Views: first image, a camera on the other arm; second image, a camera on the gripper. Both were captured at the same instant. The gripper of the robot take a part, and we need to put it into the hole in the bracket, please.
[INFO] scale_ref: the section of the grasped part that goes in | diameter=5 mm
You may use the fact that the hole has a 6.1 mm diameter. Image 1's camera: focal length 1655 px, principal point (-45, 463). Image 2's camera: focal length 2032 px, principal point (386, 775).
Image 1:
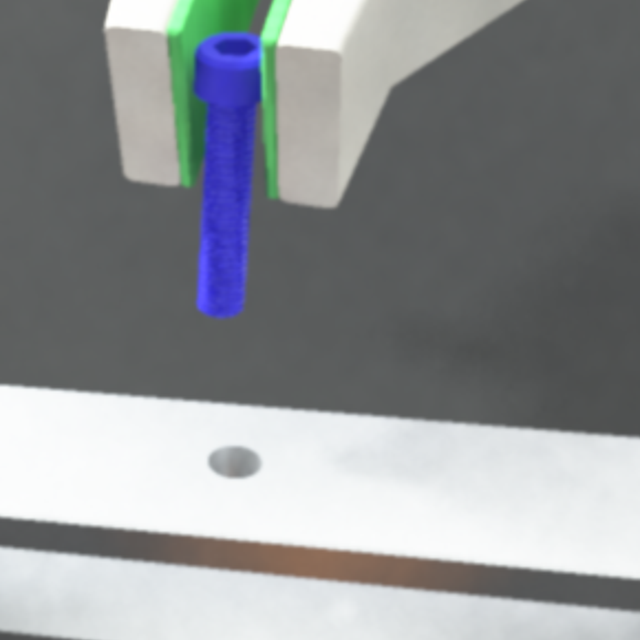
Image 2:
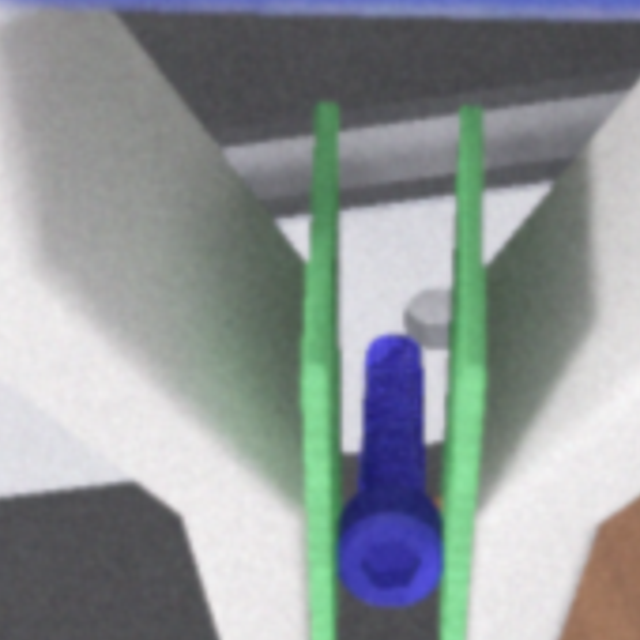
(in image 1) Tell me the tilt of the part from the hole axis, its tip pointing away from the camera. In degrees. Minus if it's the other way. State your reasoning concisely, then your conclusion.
Tip at (220, 306)
20 mm back along its center line: (229, 139)
If it were straight, that would be at (229, 139)
The difference has a component of 0.0 px towards the camera
At about 4.65 px/mm, that's 0.0 / 4.65 = 0.0 mm
Its back end leans asin(0.0 / 20) = 0° that way
Answer: 0
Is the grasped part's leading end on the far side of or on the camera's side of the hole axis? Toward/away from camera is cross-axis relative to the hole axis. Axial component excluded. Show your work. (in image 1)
Image 1: tip at (220, 306), hole at (234, 462)
Image 2: tip at (394, 358), hole at (436, 319)
Let g be the gap along the axis, d the offset away from image 1's camera, and s the offset to the right in image 1
s ≈ -2.6 mm
In image 1 it looks 16.8 mm out along the axis: 0.79 g + 0.62 d + 0.01 s = 16.8
In image 2 it looks 3.0 mm out along the axis: 0.45 g - 0.88 d - 0.15 s = 3.0
Solving: g = 16.9 mm, d = 5.7 mm
Answer: Far side
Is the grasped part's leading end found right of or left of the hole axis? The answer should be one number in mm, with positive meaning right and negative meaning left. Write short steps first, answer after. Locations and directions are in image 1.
Tip at (220, 306), hole at (234, 462)
Gap along the axis ≈ 16.9 mm
Pushed straight in, it lands at (213, 429)
Its miss has a component of 22.8 px left
Scale that way ≈ 8.94 px/mm
Offset = 22.8 / 8.94 = 2.6 mm
Answer: -2.6
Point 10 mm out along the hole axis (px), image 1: (239, 389)
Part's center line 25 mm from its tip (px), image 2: (391, 526)
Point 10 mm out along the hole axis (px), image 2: (437, 374)
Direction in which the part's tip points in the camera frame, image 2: [0.01, -0.64, 0.77]
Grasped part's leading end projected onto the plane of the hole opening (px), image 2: (396, 265)
